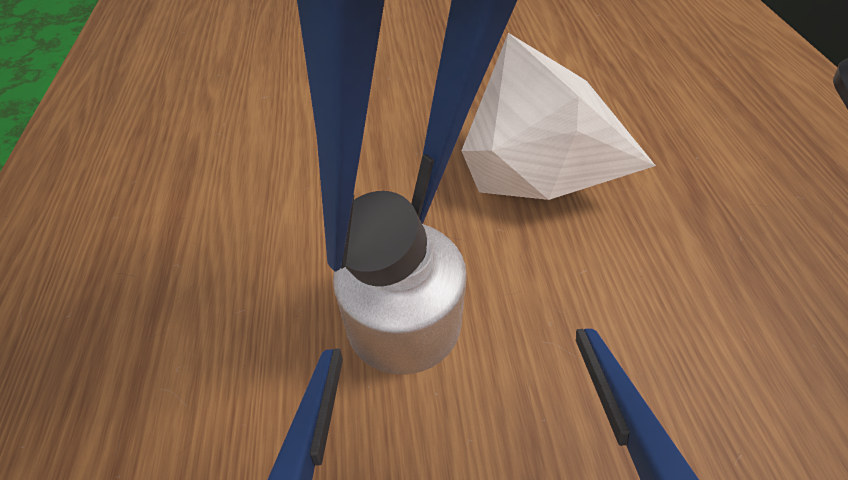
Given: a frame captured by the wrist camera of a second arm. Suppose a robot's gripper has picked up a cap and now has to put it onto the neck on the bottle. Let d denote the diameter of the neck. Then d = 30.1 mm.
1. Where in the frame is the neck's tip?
(397, 248)
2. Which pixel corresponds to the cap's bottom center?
(385, 246)
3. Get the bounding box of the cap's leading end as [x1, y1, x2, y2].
[345, 209, 427, 286]
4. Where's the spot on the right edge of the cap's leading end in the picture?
(426, 237)
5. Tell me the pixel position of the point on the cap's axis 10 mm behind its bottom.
(377, 235)
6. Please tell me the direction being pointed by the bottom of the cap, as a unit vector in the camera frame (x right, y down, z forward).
[0.26, 0.46, 0.85]
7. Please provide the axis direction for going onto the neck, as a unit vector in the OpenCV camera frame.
[0.02, 0.61, 0.79]
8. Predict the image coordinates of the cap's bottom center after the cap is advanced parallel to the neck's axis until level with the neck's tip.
(386, 253)
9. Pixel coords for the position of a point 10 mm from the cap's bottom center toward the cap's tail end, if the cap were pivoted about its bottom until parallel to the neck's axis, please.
(383, 231)
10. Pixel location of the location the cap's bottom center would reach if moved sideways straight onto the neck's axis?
(397, 241)
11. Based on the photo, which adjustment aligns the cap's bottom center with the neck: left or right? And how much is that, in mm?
5.0 mm right
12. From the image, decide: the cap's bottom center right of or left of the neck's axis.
Left
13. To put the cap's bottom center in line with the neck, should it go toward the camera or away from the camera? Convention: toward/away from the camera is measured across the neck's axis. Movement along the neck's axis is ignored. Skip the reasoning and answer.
Away
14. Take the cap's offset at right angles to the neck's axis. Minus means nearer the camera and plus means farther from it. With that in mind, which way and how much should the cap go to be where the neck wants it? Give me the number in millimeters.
+2.1 mm
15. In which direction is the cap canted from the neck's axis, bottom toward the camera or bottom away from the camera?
Away
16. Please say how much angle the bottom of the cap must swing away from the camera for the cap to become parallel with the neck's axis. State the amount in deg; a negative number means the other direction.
-8
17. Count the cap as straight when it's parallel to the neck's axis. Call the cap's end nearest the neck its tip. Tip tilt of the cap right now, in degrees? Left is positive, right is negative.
-15°
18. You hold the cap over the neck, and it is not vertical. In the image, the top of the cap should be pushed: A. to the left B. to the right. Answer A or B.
B
